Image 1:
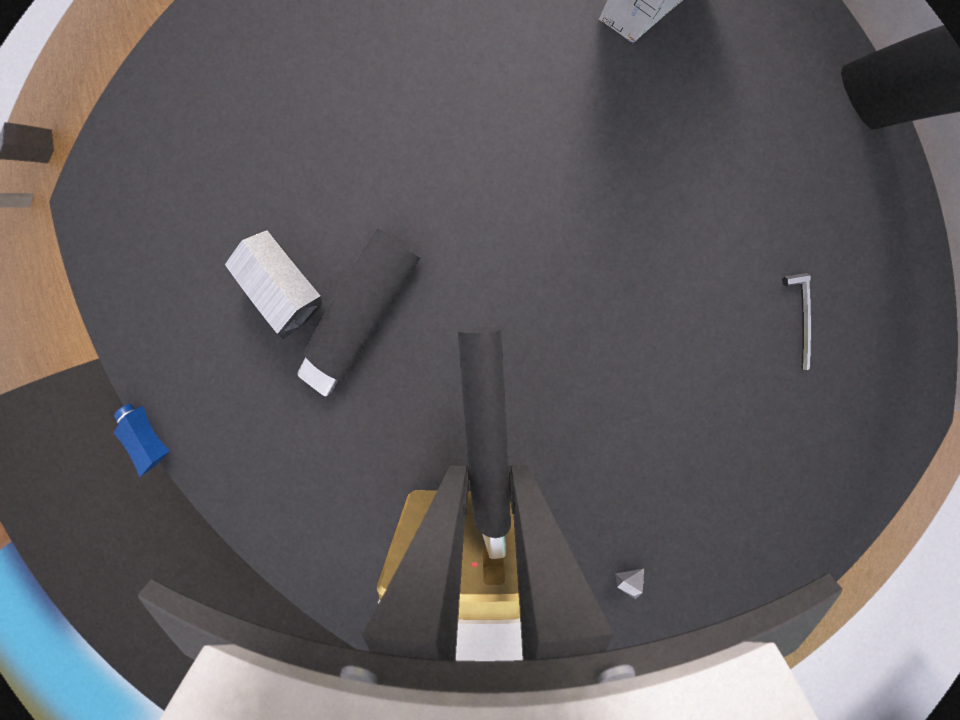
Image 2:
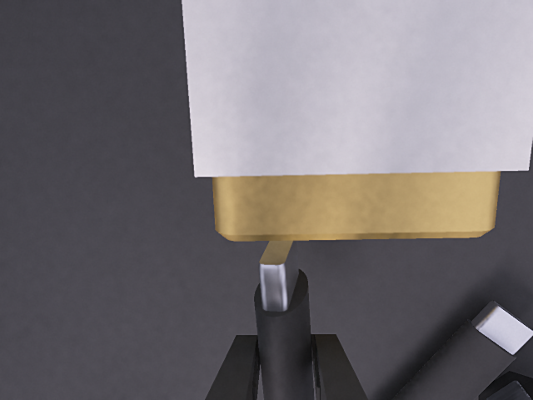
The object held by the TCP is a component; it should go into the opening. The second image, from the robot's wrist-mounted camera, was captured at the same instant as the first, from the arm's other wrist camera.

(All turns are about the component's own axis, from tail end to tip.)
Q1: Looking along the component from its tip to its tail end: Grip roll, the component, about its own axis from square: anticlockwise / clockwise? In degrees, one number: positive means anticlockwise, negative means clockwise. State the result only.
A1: -11
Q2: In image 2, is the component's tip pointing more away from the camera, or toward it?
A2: toward
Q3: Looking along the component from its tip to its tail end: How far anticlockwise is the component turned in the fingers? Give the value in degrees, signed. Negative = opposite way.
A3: -11
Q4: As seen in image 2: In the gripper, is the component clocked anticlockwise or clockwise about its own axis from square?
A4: clockwise
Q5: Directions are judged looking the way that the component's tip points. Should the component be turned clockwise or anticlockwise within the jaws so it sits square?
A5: clockwise
